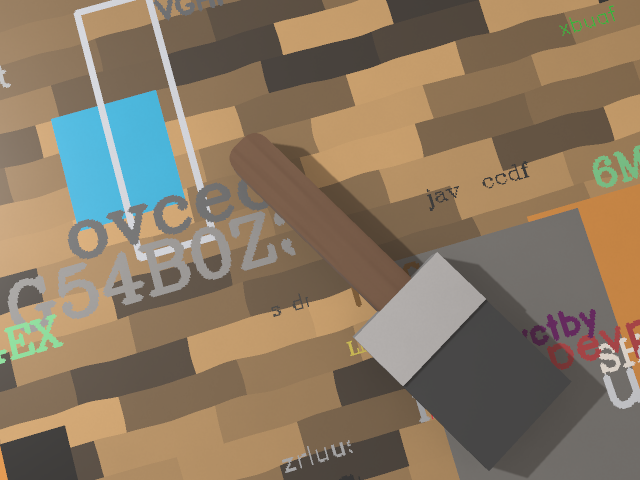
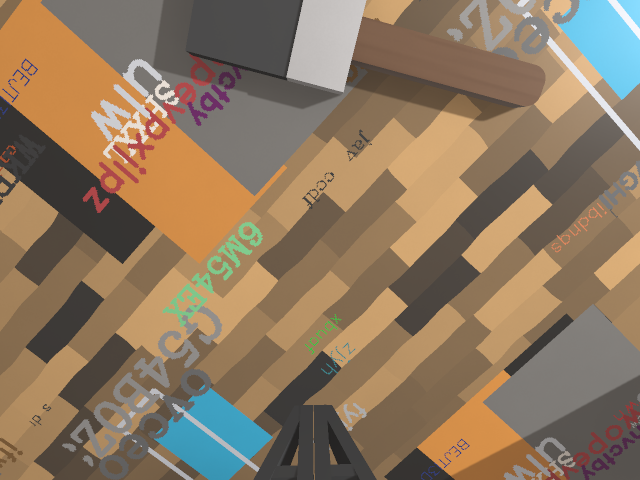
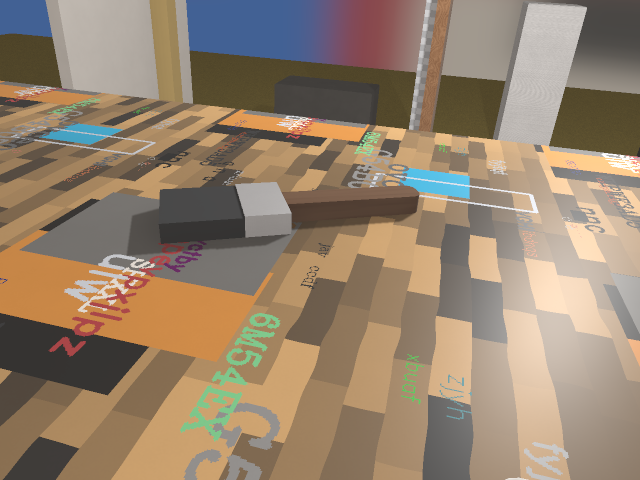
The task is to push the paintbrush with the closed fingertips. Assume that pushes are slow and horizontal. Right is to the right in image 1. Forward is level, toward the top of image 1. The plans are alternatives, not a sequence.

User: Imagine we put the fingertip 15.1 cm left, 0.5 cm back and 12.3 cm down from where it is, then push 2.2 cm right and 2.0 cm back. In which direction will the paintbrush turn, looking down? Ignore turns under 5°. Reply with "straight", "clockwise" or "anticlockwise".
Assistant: straight

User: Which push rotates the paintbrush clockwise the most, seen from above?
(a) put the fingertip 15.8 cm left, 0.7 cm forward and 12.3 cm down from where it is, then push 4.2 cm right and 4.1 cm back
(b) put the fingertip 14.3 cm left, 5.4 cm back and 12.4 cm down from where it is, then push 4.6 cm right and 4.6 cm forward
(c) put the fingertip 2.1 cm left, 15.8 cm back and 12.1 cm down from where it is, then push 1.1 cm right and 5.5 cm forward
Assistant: (b)

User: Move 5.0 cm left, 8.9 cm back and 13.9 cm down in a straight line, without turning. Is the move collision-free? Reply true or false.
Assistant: false

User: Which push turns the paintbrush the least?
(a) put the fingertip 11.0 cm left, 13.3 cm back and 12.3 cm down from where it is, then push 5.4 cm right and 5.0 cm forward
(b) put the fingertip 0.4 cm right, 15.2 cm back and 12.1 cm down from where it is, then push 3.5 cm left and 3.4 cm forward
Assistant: (b)

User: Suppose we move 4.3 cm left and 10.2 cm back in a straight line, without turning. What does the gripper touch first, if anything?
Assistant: Nothing

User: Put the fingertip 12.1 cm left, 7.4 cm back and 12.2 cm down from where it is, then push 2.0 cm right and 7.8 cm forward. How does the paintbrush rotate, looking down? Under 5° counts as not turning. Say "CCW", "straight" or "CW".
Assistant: CW

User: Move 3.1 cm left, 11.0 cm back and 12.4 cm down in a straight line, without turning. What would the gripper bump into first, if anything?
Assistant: The paintbrush

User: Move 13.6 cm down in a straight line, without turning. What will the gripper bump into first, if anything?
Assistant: The table

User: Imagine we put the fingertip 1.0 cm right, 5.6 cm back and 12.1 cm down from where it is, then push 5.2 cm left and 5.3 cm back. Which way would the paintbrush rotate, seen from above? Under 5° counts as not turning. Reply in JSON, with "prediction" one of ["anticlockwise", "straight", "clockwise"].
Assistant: {"prediction": "clockwise"}

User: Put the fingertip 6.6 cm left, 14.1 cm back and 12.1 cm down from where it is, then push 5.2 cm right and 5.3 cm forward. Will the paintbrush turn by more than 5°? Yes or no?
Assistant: Yes

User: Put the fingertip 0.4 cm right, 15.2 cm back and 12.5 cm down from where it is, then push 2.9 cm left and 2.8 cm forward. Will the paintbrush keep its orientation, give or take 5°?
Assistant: Yes.

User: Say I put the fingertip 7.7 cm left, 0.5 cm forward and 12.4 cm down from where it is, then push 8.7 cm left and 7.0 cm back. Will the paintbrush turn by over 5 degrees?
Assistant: Yes

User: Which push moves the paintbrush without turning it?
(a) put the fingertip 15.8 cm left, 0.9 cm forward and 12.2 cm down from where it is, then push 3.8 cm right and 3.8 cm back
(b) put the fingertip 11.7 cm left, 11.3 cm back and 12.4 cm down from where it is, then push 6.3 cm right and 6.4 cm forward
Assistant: (a)

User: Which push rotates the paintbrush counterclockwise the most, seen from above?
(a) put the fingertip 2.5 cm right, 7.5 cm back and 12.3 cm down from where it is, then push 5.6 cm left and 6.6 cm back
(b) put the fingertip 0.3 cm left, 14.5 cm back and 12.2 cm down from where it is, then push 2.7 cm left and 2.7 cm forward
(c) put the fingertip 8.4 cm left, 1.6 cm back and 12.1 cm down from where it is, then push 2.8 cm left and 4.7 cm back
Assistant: (c)
